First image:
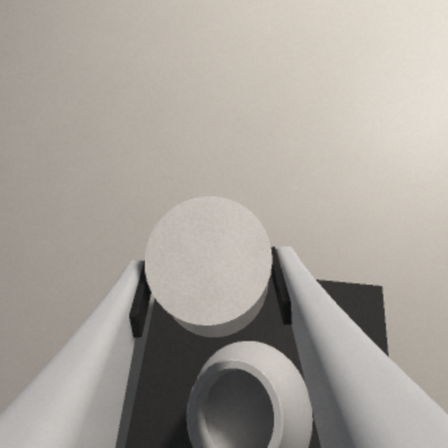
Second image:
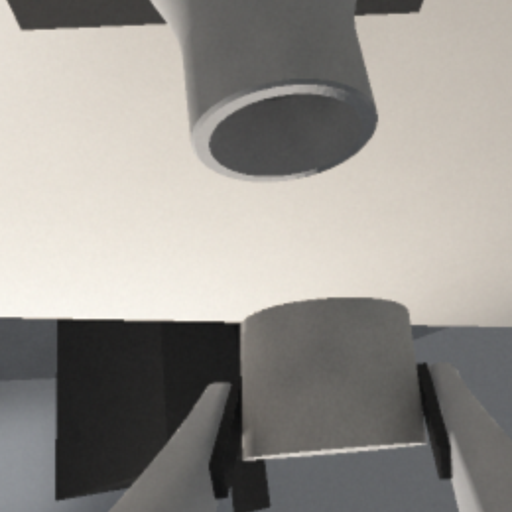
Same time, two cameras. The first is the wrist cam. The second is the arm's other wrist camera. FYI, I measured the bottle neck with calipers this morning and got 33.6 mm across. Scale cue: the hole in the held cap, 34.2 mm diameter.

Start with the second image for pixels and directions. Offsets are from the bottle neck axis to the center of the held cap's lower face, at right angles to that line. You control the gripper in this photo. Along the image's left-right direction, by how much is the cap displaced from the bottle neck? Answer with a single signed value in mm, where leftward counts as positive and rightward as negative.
-1 mm

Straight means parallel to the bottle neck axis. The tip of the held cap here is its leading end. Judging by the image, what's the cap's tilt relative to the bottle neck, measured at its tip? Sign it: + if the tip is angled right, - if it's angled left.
6°

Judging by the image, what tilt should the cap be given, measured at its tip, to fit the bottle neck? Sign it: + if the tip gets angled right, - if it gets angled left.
-6°

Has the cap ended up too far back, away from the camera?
Yes

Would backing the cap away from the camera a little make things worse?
Yes

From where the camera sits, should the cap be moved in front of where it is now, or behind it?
in front
